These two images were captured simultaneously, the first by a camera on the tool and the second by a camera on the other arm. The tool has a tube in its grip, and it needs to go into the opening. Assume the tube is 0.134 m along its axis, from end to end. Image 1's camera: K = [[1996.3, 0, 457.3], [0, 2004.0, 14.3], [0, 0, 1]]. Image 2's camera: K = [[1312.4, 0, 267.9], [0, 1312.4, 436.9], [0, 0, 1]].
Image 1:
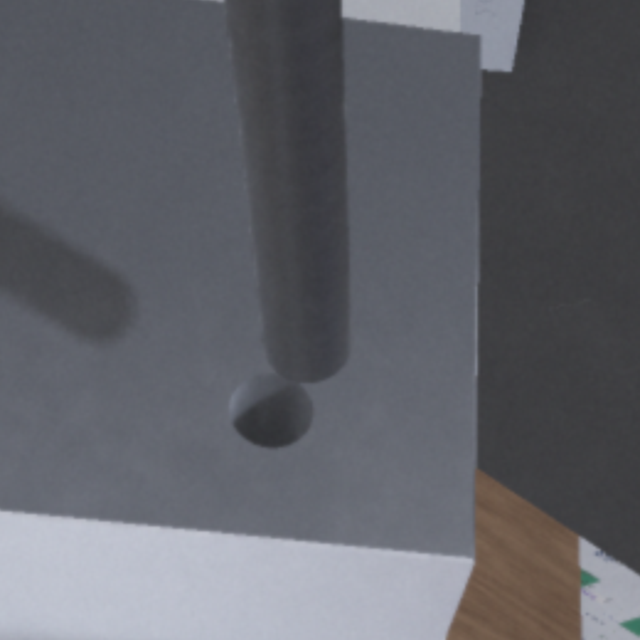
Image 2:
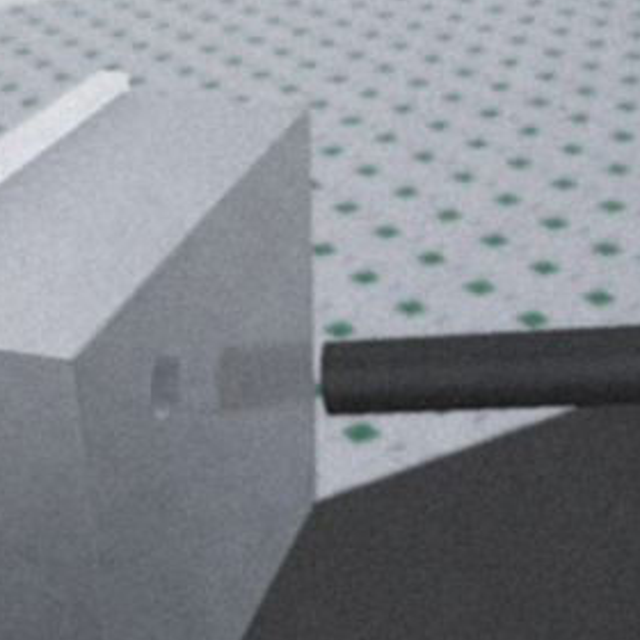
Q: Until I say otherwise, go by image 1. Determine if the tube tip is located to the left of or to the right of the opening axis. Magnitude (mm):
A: right, 1.9 mm
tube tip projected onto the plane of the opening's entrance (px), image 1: (283, 450)
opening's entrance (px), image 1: (271, 410)
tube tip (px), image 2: (327, 378)
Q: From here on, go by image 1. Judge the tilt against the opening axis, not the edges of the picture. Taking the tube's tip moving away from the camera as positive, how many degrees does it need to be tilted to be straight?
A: -8°
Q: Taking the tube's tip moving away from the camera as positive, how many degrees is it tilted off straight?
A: 8°
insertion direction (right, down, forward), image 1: [-0.18, 0.66, 0.73]
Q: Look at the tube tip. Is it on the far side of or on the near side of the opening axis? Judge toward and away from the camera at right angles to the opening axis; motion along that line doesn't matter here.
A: near side
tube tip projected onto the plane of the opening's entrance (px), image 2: (157, 355)
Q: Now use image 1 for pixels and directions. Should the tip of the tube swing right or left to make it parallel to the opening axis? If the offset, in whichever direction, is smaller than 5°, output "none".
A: left
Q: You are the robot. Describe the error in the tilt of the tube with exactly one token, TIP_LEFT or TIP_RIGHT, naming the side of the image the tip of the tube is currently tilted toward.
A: TIP_RIGHT
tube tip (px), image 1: (307, 342)
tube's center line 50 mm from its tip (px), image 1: (284, 8)
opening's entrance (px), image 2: (165, 382)
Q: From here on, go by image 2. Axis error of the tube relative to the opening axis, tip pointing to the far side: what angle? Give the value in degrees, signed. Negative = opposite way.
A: -3
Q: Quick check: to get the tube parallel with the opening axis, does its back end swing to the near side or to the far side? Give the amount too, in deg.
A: near side, 3°
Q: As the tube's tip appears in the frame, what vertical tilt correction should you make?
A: Tip tilted up
